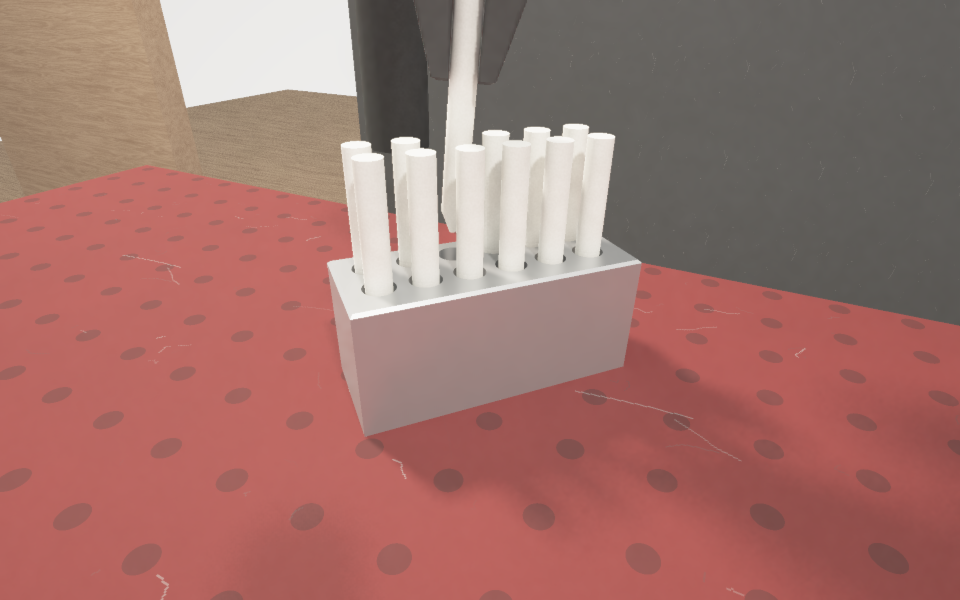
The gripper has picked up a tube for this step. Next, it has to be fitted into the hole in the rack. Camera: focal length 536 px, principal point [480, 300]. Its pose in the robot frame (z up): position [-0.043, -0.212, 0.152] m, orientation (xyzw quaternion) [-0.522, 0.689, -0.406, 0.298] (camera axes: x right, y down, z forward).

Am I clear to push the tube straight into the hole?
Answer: No. Swing the tube's top 5° to the left, pivoting on its tip. Move the tube 0.8 cm toward the viewer. Then guide it straight in.
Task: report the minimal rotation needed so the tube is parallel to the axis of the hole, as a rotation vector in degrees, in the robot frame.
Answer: [-4, 3, 0]
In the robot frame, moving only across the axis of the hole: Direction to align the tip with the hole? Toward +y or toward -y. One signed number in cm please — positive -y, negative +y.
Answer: -0.1
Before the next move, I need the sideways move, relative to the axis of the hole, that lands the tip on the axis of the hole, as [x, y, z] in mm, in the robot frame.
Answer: [-7.6, 1.4, 0.0]
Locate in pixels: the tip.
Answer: [452, 231]
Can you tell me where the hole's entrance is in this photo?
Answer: [453, 253]
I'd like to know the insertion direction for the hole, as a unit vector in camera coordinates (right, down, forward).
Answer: [-0.01, 0.87, 0.49]
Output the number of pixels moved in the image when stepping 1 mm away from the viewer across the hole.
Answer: 1.0
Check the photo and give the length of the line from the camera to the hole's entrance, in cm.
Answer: 23.1 cm
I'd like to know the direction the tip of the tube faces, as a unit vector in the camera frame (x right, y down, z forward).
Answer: [-0.09, 0.85, 0.52]
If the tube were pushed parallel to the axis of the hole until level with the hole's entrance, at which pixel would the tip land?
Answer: [452, 246]
